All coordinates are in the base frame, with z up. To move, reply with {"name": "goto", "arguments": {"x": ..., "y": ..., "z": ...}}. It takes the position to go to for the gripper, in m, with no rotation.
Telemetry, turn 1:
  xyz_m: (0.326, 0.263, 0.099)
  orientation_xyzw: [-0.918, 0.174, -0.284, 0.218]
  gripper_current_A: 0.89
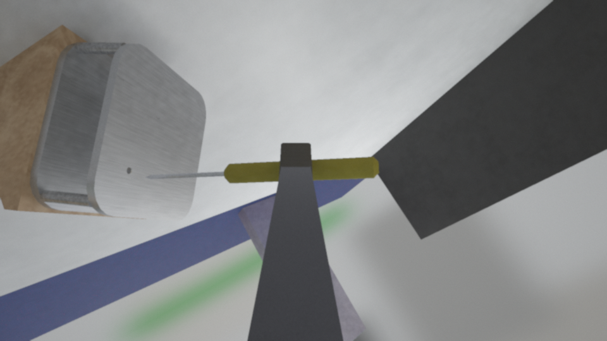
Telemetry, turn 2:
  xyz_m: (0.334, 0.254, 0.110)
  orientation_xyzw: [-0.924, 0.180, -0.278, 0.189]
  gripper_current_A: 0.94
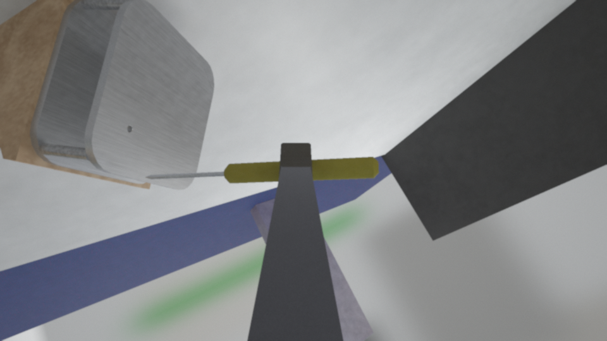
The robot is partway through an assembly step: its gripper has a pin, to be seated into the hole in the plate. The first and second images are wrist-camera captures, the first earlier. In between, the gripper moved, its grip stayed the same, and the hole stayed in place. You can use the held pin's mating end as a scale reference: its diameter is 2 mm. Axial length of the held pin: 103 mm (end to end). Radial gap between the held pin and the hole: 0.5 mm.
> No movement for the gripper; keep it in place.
{"name": "goto", "arguments": {"x": 0.334, "y": 0.254, "z": 0.110}}
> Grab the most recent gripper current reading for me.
0.94 A
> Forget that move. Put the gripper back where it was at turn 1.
{"name": "goto", "arguments": {"x": 0.326, "y": 0.263, "z": 0.099}}
